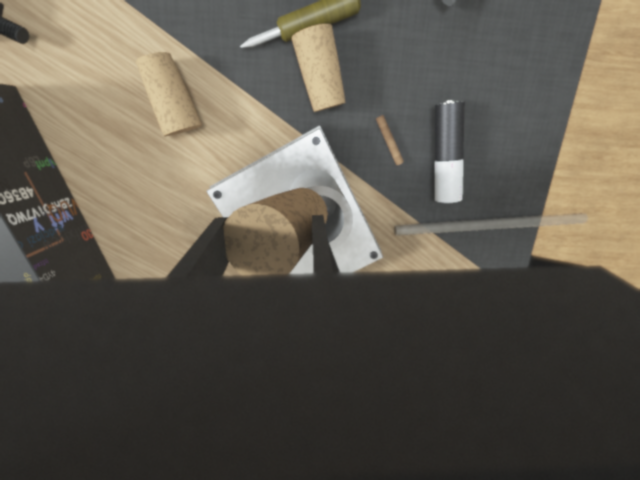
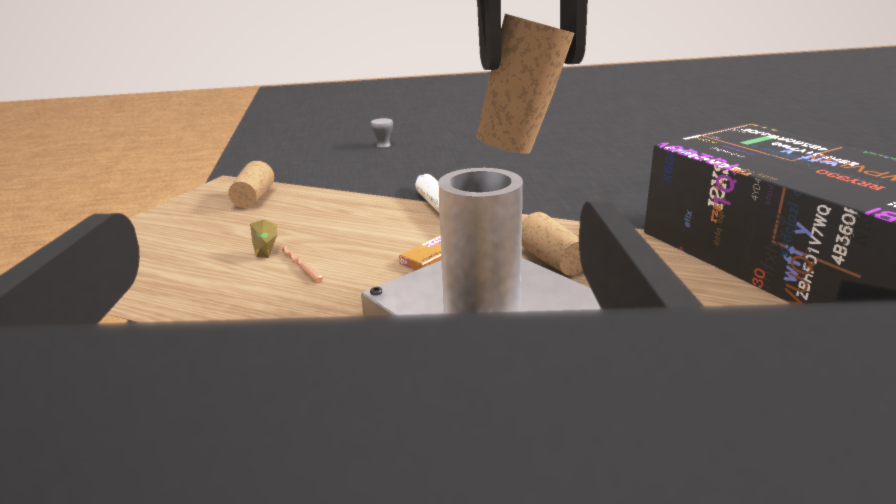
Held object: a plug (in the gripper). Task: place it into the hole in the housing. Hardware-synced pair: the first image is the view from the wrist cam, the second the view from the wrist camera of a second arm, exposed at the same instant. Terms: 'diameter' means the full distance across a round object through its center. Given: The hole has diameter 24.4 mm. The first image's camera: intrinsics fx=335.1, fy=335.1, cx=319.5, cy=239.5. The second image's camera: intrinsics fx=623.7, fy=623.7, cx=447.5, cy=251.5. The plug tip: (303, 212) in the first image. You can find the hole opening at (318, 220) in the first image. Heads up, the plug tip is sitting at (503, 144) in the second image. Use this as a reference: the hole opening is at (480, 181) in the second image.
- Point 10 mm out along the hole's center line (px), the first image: (319, 226)
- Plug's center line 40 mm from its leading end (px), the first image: (263, 241)
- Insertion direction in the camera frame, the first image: [-0.04, -0.31, 0.95]
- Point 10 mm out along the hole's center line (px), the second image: (480, 156)
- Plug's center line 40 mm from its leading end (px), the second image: (536, 33)
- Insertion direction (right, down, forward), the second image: [0.03, 0.90, 0.44]
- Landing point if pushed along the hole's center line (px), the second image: (503, 186)
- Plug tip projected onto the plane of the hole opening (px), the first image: (303, 204)
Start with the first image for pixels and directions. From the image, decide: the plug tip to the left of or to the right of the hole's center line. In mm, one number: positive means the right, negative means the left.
-7
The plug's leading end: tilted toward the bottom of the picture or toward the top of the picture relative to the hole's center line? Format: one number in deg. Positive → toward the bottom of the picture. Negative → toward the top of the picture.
0
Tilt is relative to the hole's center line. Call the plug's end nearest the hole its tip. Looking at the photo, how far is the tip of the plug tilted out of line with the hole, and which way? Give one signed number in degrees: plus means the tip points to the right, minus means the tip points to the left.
17°
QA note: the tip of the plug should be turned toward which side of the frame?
Left
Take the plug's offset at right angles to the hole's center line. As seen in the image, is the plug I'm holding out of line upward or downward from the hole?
upward
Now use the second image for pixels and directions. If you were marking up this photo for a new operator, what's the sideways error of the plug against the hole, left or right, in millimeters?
Right, 9 mm
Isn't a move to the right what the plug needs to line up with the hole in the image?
No
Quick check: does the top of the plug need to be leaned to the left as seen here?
Yes.
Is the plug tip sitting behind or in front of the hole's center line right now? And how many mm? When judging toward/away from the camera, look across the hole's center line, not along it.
In front, 6 mm
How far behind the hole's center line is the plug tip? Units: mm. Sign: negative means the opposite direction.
-6
